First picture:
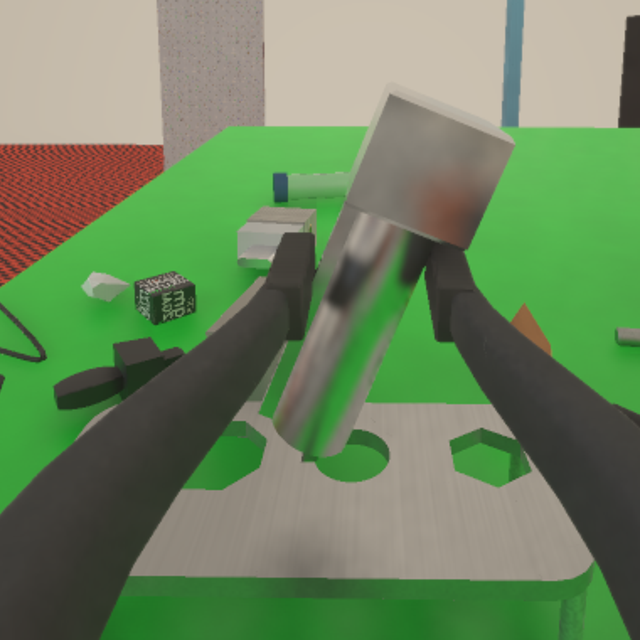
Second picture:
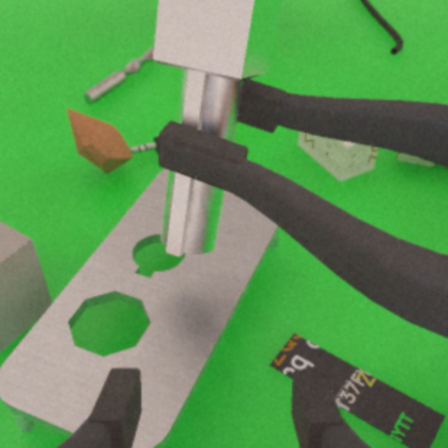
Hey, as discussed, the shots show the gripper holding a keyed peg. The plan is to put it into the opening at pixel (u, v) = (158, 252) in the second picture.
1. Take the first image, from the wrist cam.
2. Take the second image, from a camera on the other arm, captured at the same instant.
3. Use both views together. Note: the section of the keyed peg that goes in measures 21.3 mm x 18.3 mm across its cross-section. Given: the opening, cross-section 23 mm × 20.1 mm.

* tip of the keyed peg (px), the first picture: (309, 425)
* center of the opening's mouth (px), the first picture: (351, 453)
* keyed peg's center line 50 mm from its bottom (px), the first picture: (393, 230)
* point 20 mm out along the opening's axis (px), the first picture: (352, 383)
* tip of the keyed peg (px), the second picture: (188, 241)
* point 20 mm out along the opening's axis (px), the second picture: (154, 212)
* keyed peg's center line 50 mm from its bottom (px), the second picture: (211, 86)
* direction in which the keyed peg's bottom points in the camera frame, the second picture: [-0.15, 0.88, 0.46]
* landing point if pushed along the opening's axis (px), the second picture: (190, 282)
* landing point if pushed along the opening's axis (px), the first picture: (310, 504)
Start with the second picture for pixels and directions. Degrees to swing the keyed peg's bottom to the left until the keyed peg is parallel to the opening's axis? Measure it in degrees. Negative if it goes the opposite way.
-10.3
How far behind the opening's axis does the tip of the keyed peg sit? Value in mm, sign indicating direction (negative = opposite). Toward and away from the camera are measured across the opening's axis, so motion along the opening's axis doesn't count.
-16.3
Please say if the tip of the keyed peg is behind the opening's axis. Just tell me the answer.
no
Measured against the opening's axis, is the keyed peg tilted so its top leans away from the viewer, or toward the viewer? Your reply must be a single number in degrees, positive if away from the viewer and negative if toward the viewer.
19.0
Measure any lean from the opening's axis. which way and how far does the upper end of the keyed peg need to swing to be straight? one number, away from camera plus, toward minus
-19.0°
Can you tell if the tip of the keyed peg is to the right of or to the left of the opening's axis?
right
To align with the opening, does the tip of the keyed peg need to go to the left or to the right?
left
